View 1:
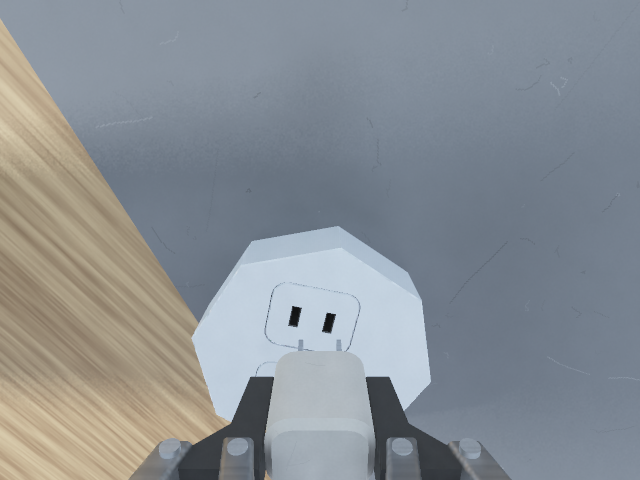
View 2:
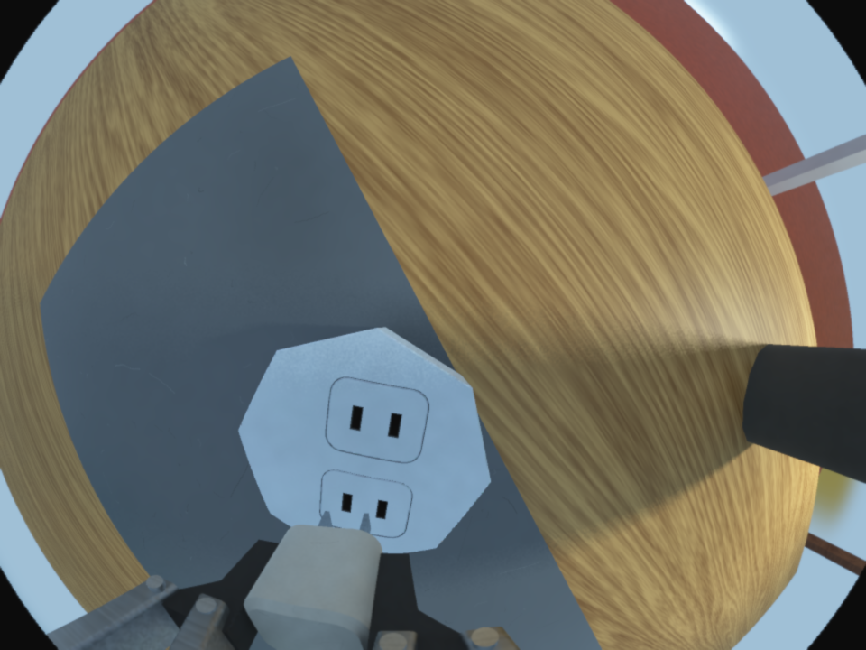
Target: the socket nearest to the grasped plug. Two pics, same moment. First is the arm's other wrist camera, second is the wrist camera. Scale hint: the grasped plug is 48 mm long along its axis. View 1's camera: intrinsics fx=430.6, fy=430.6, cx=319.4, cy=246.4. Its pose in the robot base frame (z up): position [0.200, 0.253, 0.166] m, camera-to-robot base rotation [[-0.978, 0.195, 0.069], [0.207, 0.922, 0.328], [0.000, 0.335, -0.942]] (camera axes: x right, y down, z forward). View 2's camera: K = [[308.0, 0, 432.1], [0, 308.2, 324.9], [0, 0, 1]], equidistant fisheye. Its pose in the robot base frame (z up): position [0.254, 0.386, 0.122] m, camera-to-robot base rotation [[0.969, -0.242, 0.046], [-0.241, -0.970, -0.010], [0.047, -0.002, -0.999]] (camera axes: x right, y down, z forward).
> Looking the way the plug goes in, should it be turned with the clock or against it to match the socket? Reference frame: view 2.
With it
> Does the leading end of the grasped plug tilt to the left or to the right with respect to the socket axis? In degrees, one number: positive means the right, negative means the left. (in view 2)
0
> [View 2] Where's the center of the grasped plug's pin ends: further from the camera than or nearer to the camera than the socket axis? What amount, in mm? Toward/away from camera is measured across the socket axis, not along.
Nearer, 2 mm
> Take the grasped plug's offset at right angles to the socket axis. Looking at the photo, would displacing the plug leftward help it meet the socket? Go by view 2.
No
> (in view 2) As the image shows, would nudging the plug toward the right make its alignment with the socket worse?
No
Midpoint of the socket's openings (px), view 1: (311, 320)
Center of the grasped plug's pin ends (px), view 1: (319, 347)
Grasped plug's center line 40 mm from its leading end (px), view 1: (319, 435)
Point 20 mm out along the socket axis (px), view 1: (310, 350)
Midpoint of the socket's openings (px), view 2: (364, 506)
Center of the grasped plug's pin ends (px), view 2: (348, 519)
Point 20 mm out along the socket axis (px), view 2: (354, 540)
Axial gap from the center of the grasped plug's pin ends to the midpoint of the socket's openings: 13 mm
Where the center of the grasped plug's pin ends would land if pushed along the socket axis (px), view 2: (355, 499)
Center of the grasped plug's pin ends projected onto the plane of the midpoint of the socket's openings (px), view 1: (319, 327)
